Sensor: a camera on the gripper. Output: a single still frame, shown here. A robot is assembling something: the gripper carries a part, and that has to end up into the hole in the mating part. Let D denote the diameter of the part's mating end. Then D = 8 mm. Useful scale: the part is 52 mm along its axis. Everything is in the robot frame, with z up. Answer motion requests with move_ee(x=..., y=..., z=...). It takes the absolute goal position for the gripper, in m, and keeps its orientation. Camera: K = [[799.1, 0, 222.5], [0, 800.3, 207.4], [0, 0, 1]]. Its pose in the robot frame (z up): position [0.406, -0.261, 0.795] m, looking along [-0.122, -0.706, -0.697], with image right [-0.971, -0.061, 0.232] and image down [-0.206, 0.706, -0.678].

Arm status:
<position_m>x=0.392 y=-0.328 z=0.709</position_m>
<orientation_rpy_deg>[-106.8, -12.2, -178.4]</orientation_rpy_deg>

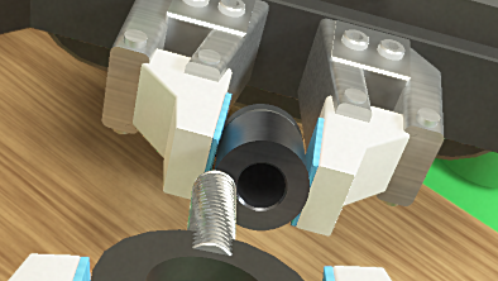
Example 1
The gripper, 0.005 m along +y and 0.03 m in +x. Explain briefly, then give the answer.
Now at x=0.392 y=-0.328 z=0.709
Move by x=0.030 y=0.005 z=0.000
x: 0.392 + 0.030 = 0.422
y: -0.328 + 0.005 = -0.323
z: 0.709 + 0.000 = 0.709
=> move_ee(x=0.422, y=-0.323, z=0.709)
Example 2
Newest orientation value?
[-106.8, -12.2, -178.4]
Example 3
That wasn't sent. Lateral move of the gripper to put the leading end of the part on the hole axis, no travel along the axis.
move_ee(x=0.384, y=-0.328, z=0.711)
